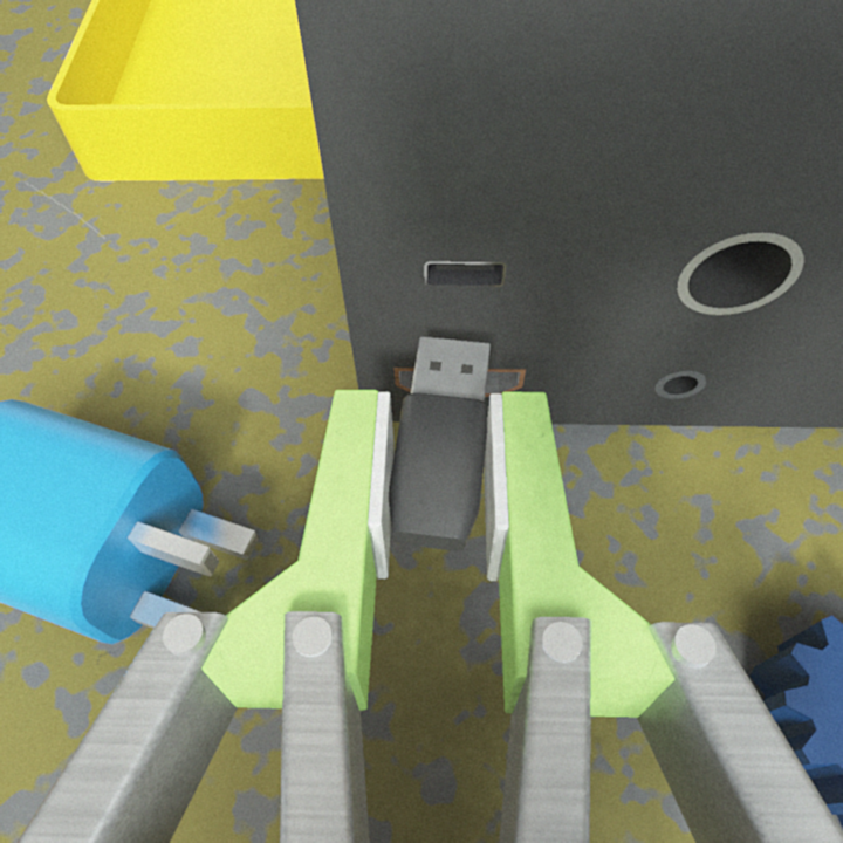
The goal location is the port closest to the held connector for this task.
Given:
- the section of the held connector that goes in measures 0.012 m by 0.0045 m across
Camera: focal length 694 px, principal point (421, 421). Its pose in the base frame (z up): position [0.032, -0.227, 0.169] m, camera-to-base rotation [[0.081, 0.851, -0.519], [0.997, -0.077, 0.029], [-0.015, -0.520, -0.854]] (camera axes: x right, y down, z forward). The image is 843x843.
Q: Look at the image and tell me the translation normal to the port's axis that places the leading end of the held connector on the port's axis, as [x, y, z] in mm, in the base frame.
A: [0.1, 1.4, 10.3]
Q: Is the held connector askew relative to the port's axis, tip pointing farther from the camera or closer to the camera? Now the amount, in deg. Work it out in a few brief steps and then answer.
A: If it were straight, the held connector would be seen about 53° from end-on
It's seen about 57° from end-on
Its tail end leans 57 - 53 = 4° farther from the camera, so its tip points closer to the camera
Answer: Closer, 4 degrees
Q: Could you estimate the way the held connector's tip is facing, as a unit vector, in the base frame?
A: [-0.97, 0.22, 0.07]
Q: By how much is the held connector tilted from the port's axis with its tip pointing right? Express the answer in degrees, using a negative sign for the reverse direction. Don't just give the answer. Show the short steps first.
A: Tip at (454, 346)
30 mm back along its center line: (432, 509)
If it were straight, that would be at (454, 505)
The difference has a component of 22.4 px left
At about 6.6 px/mm, that's 22.4 / 6.6 = 3.4 mm
Its tail end leans asin(3.4 / 30) = 7° that way, so its tip points right
Answer: 7
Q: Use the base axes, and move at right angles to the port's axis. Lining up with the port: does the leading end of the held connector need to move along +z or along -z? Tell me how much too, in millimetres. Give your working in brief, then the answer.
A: Move right ≈ 1.7 mm, along [0.11, 0.99, 0.03]
Move farther from the camera ≈ -10.3 mm, along [0.00, 0.03, -1.00]
z: 1.7 × 0.03 + -10.3 × -1.0 = 10.4 mm
Answer: +z, 10.4 mm
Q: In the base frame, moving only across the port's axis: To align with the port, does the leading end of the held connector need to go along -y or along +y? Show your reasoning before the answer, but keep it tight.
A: Move right ≈ 1.7 mm, along [0.11, 0.99, 0.03]
Move farther from the camera ≈ -10.3 mm, along [0.00, 0.03, -1.00]
y: 1.7 × 0.99 + -10.3 × 0.03 = 1.4 mm
Answer: +y
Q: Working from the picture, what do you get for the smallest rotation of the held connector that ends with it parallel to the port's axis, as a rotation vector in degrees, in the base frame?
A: [0, -4, 6]
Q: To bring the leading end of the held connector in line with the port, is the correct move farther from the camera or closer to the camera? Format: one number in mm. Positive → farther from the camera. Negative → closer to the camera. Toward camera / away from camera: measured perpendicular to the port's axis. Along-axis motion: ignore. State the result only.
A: -10.3
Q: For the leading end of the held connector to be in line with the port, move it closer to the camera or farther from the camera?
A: Closer
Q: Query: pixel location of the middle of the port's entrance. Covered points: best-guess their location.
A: (464, 274)
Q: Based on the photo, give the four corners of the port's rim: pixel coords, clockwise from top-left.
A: (426, 263), (504, 263), (501, 285), (427, 284)
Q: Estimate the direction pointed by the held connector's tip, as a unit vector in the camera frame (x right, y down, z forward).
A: [0.13, -0.88, 0.45]
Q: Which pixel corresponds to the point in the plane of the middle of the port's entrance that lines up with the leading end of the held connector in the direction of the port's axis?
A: (454, 314)
